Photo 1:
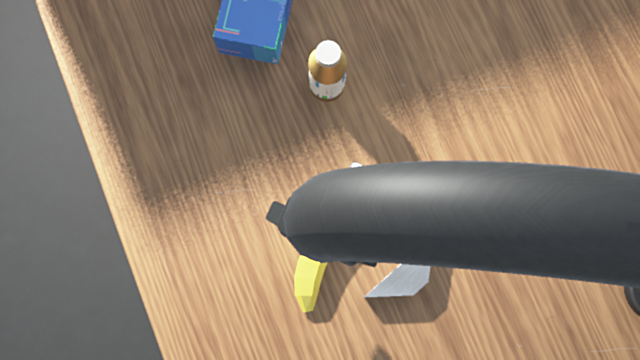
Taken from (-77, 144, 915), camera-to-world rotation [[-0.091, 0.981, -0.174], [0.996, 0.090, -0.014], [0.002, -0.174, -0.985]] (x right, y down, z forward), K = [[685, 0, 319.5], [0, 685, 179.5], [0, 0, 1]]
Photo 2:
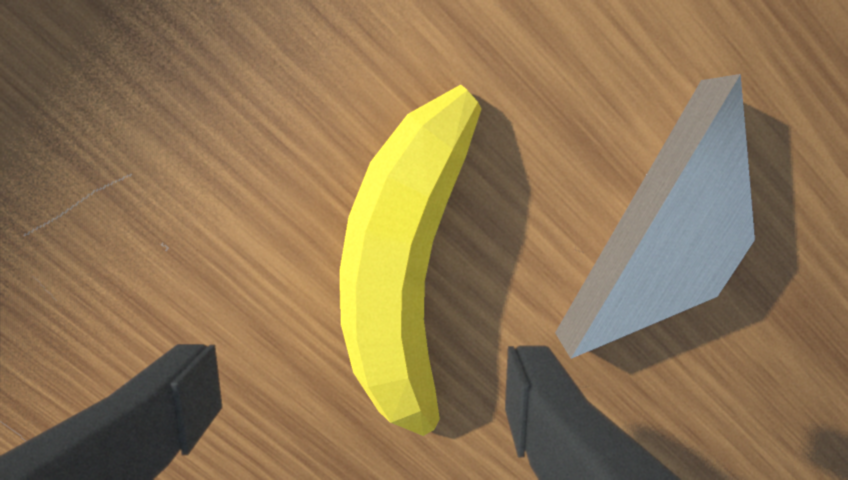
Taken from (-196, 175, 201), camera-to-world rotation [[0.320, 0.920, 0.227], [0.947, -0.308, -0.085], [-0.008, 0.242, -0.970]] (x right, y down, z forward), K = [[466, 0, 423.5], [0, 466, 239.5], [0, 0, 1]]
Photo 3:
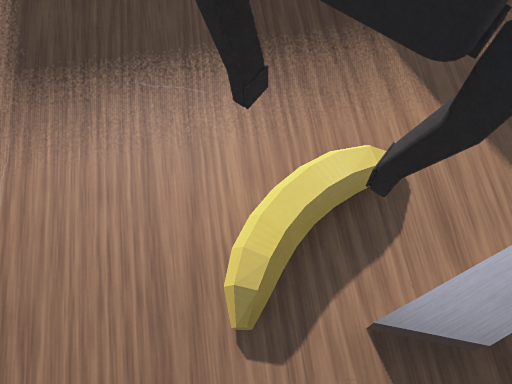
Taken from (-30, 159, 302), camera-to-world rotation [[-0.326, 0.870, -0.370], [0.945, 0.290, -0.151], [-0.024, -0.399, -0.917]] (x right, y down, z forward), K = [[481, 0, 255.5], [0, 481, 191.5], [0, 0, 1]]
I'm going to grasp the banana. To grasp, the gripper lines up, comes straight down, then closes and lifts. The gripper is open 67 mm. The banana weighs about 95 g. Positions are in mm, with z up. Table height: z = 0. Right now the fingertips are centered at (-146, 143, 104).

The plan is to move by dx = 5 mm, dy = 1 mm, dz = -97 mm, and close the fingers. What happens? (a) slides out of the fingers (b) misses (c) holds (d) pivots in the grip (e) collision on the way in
c
